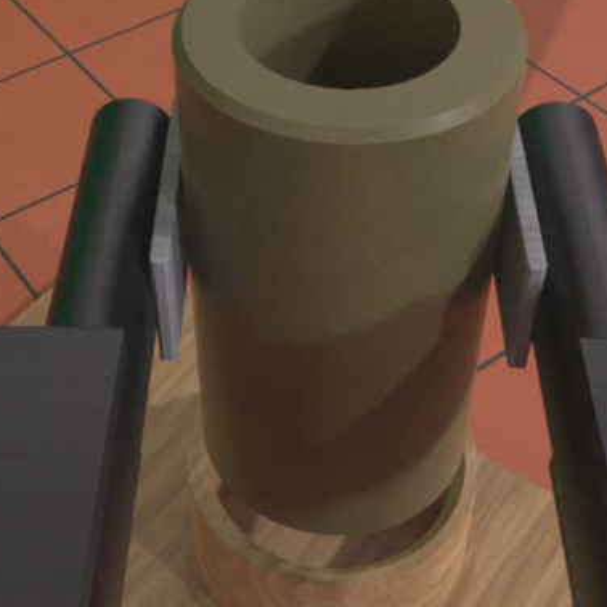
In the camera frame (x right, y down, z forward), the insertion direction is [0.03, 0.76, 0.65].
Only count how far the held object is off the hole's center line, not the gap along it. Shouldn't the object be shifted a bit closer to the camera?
No
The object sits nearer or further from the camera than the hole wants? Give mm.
Nearer, 6 mm.
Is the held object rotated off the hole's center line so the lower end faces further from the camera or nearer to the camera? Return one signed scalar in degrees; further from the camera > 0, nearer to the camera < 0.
0
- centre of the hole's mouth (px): (330, 451)
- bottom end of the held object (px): (333, 418)
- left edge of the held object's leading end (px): (203, 410)
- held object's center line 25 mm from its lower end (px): (337, 297)
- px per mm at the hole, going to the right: 6.5
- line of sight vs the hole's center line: 35°
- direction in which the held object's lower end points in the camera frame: [0.03, 0.76, 0.65]
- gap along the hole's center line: 17 mm
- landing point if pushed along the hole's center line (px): (330, 486)
